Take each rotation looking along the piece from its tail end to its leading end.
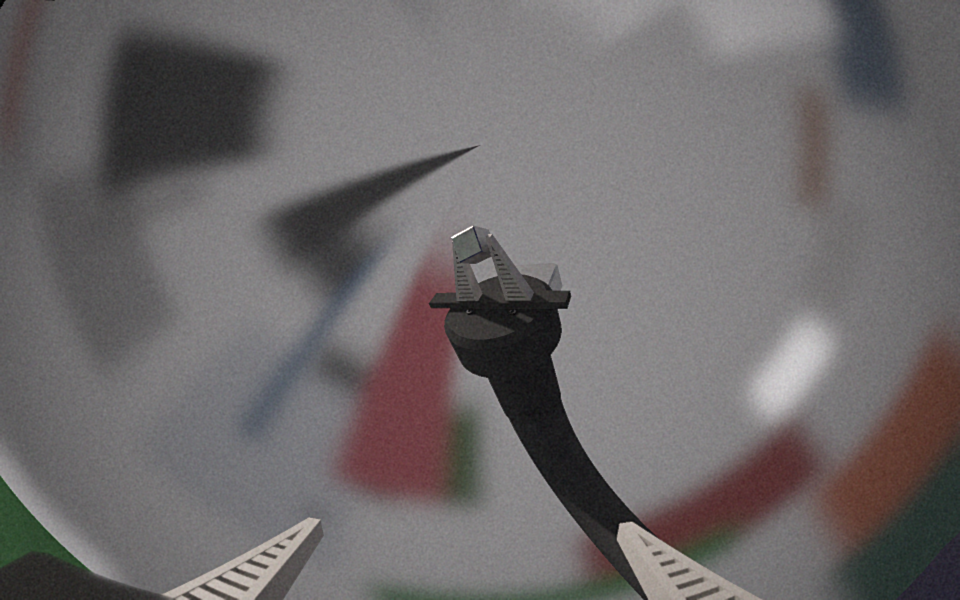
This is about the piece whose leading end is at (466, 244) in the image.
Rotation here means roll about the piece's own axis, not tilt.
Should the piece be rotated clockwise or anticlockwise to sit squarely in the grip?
Anticlockwise
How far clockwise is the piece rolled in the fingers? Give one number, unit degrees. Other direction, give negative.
19
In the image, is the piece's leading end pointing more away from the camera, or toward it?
Toward
